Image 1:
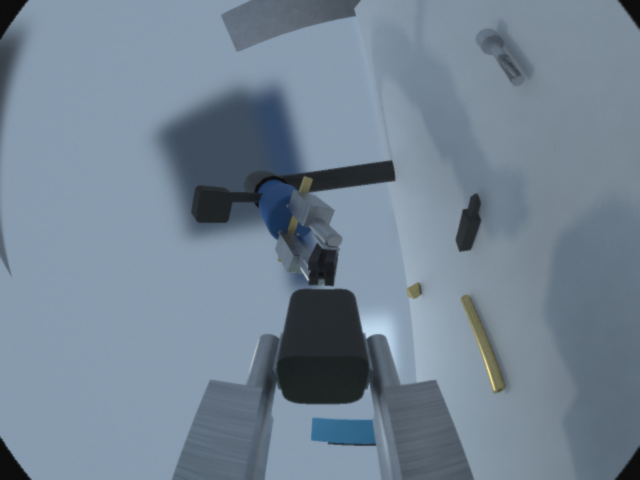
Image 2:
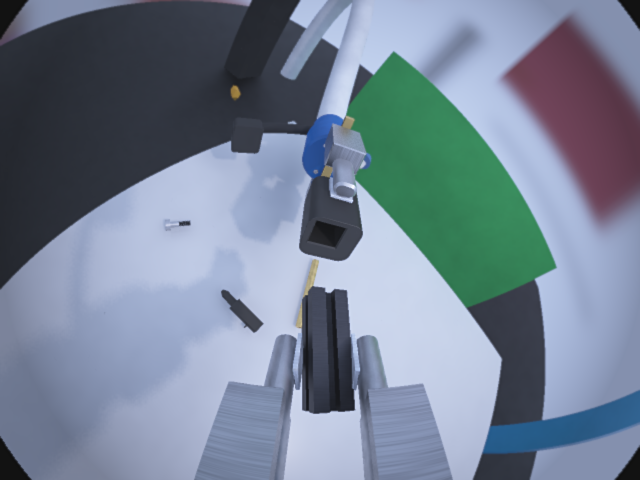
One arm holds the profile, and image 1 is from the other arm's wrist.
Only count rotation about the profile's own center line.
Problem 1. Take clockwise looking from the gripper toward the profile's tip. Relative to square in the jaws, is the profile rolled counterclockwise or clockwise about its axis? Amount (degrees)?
clockwise, 20.3 degrees
